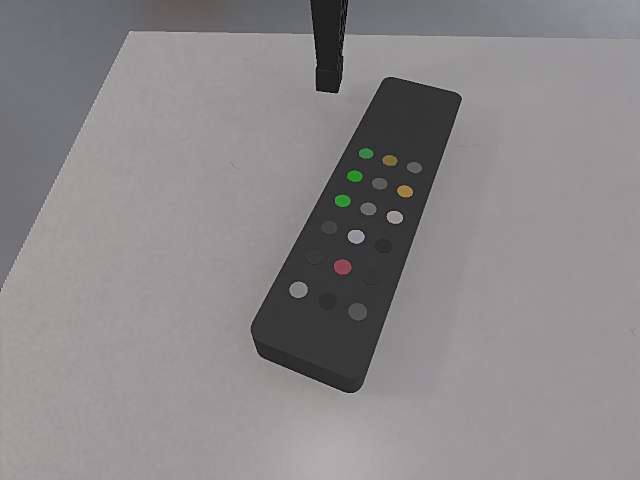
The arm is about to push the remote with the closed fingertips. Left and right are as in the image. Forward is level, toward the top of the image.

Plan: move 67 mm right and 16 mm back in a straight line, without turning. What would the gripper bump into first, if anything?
The remote
